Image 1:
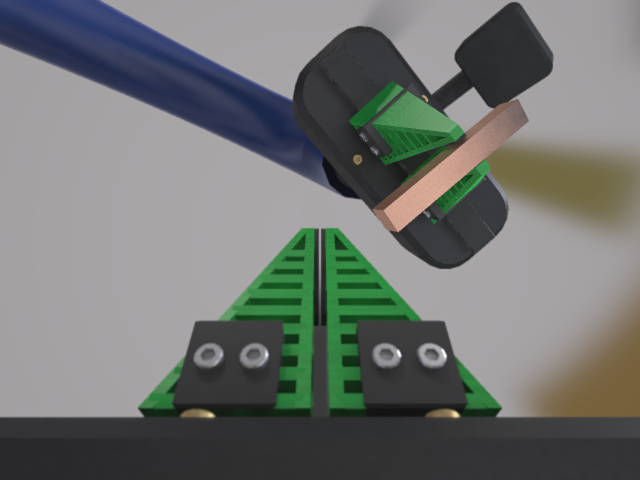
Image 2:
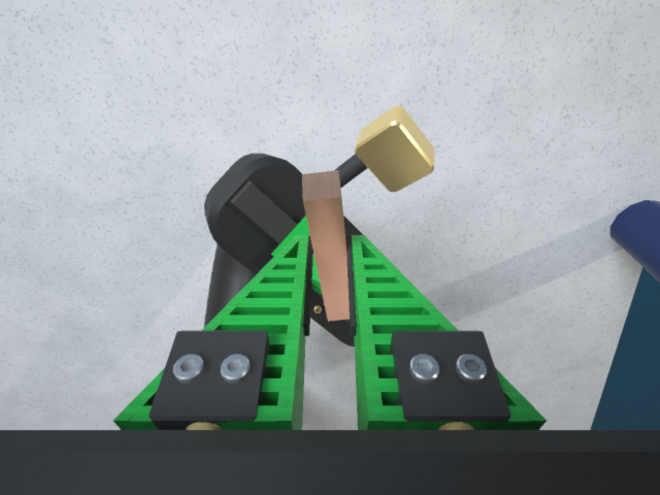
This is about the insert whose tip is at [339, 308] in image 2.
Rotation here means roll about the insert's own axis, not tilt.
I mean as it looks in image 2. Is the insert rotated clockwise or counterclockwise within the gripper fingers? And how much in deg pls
4.2° counterclockwise
